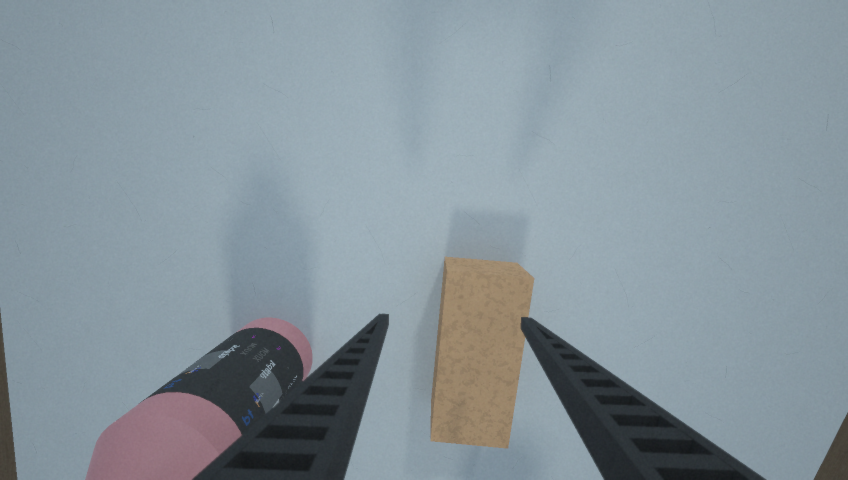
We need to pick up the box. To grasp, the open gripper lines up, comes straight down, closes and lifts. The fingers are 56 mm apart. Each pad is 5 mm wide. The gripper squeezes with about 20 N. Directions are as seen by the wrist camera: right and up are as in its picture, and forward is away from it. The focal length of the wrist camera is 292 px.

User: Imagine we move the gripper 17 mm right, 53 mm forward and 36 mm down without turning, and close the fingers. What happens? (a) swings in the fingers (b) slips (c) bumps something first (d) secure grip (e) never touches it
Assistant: d

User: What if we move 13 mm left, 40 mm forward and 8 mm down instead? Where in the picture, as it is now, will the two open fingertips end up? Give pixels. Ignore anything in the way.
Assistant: (374, 314) and (474, 316)

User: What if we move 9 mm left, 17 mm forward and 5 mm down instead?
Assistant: (375, 319) and (491, 322)

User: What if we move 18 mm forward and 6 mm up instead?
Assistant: (393, 296) and (508, 299)

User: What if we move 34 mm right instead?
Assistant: (467, 319) and (600, 322)

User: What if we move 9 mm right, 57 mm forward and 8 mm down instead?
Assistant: (414, 308) and (505, 310)

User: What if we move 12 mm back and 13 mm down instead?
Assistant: (385, 361) and (531, 365)

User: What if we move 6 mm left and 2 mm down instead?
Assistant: (376, 323) and (507, 327)

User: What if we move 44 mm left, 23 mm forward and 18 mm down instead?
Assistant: (308, 341) and (418, 344)
